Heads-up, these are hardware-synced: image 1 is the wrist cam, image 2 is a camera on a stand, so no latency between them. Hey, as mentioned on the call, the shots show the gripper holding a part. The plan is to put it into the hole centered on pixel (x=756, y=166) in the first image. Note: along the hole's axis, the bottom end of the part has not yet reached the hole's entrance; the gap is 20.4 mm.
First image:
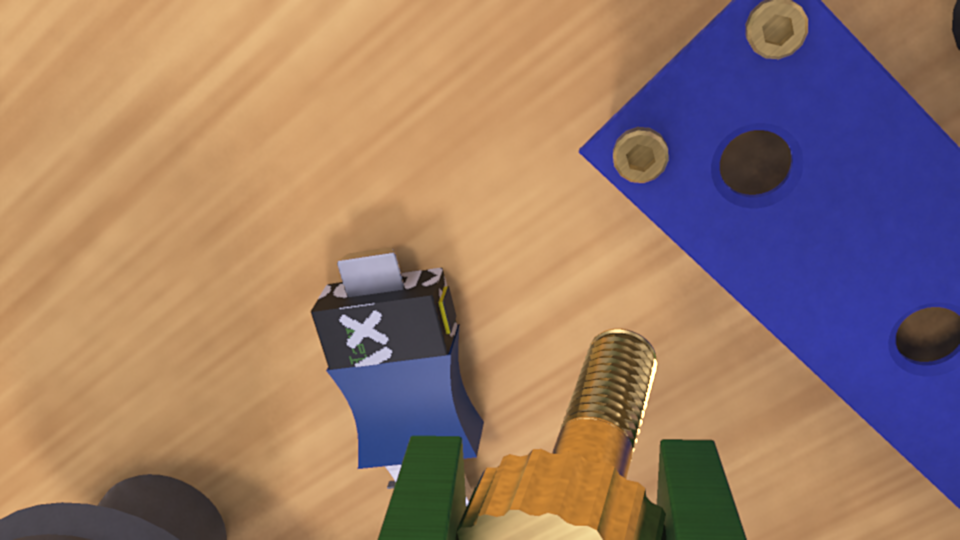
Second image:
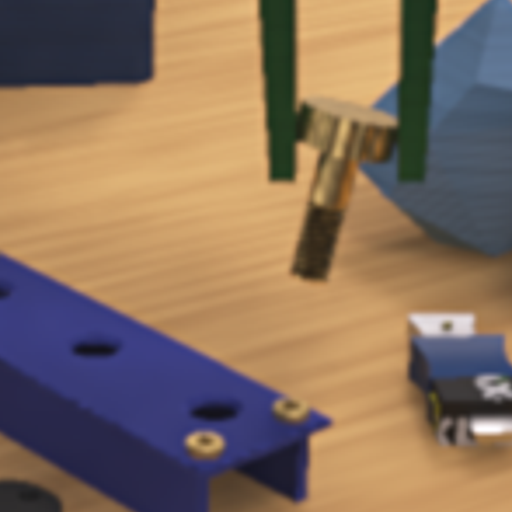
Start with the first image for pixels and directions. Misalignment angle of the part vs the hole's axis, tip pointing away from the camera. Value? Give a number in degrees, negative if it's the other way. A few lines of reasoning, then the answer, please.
Tip at (623,354)
20 mm back along its center line: (584,480)
If it were straight, that would be at (626,460)
The difference has a component of 17.7 px away from the camera
At about 8.56 px/mm, that's 17.7 / 8.56 = 2.1 mm
Its tail end leans asin(2.1 / 20) = 6° that way, so its tip points towards the camera
Answer: -6

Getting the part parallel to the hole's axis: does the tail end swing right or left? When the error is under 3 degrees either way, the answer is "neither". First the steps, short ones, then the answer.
Tip at (623,354)
20 mm back along its center line: (584,480)
If it were straight, that would be at (626,460)
The difference has a component of 47.3 px left
At about 10.28 px/mm, that's 47.3 / 10.28 = 4.6 mm
Its tail end leans asin(4.6 / 20) = 13° that way, so its tip points right
Answer: right

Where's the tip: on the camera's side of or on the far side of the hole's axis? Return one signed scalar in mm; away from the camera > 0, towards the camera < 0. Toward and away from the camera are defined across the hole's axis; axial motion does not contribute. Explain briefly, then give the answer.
The first image: tip at (623,354), hole at (756,166)
The second image: tip at (308,277), hole at (213,407)
Let g be the gap along the axis, d the offset away from the first image's camera, and s the offset to the right in the first image
s ≈ -19.6 mm
In the first image it looks 13.6 mm out along the axis: 0.36 g + 0.91 d + 0.21 s = 13.6
In the second image it looks 25.0 mm out along the axis: 0.89 g + 0.45 d - 0.09 s = 25.0
Solving: g = 20.3 mm, d = 11.4 mm
Answer: 11.4

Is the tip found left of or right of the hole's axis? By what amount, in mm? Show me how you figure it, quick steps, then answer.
Tip at (623,354), hole at (756,166)
Gap along the axis ≈ 20.4 mm
Pushed straight in, it lands at (621,277)
Its miss has a component of 154.8 px left
Scale that way ≈ 7.89 px/mm
Offset = 154.8 / 7.89 = 19.6 mm
Answer: left, 19.6 mm
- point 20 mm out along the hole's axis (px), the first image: (784,228)
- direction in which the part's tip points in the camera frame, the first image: [0.31, -0.55, 0.78]
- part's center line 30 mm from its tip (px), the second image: (347,126)
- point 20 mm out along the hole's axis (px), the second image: (216,309)
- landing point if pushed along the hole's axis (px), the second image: (303,374)

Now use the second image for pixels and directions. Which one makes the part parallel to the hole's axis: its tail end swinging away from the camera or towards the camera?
towards

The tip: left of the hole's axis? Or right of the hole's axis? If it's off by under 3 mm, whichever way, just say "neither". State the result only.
right
